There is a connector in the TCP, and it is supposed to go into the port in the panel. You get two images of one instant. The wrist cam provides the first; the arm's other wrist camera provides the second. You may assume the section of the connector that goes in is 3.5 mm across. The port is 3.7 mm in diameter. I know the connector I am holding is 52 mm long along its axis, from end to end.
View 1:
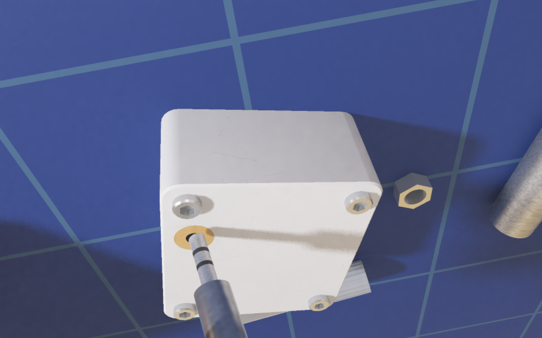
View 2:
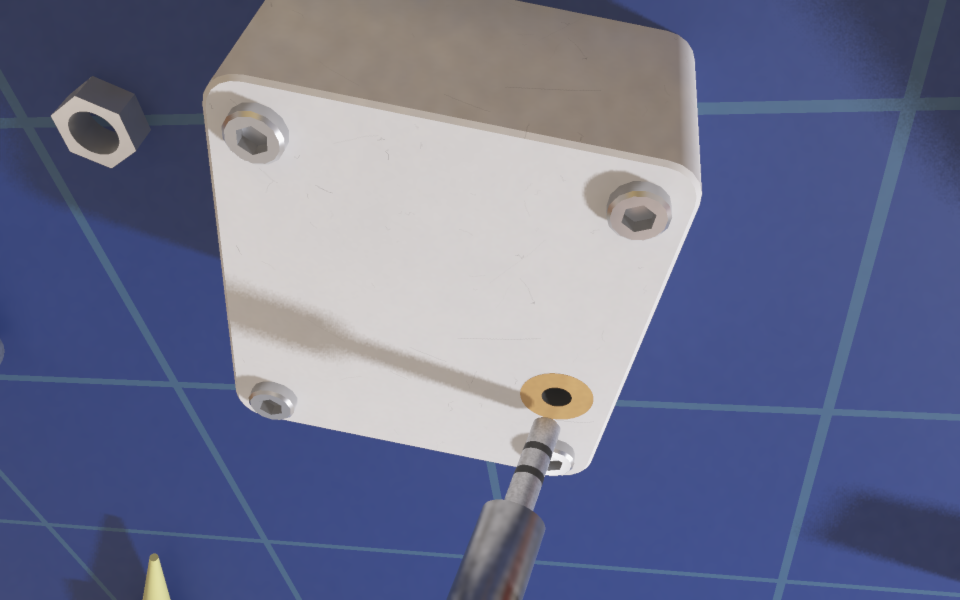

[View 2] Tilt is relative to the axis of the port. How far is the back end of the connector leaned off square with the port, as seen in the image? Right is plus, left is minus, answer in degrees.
-11°

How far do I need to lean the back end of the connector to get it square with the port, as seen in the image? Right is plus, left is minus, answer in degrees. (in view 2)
11°

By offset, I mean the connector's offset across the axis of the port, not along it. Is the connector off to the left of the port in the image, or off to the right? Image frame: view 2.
It's off to the left.

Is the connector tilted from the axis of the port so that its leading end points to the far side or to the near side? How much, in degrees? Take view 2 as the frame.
0 degrees

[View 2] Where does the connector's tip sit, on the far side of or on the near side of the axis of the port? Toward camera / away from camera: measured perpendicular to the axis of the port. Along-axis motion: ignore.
Far side
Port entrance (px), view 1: [194, 237]
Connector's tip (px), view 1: [196, 236]
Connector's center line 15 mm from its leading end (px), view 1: [213, 295]
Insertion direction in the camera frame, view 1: [-0.15, -0.71, 0.69]
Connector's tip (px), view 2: [548, 423]
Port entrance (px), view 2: [556, 396]
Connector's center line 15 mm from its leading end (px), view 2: [510, 527]
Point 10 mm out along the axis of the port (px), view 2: [549, 465]
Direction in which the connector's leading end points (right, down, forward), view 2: [0.33, -0.68, 0.66]
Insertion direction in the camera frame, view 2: [0.15, -0.71, 0.69]
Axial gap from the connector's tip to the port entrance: 2 mm
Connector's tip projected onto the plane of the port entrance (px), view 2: [549, 410]
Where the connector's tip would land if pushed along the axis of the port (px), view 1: [195, 229]

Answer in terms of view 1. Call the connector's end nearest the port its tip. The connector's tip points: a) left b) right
a

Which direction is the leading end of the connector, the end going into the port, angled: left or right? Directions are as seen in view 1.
left
